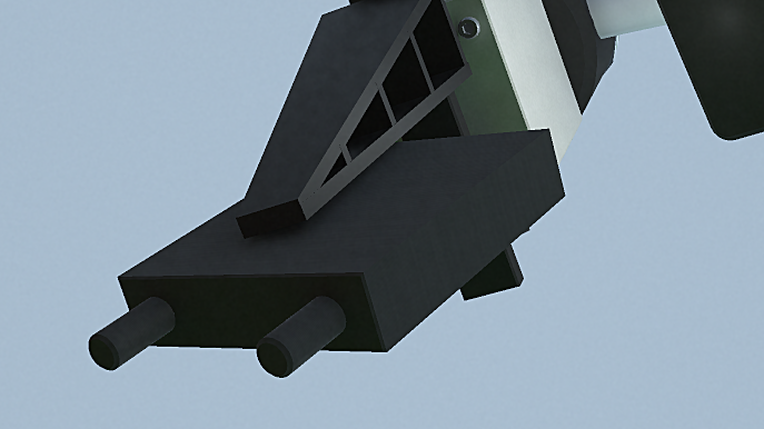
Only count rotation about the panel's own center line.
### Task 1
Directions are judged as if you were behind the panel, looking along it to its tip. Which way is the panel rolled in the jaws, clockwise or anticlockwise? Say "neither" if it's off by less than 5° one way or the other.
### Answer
anticlockwise

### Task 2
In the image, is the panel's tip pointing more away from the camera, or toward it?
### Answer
toward

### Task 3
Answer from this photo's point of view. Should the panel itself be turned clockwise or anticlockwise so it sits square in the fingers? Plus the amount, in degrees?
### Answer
7° anticlockwise

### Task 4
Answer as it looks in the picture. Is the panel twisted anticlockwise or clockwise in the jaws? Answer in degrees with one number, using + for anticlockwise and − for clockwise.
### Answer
-7
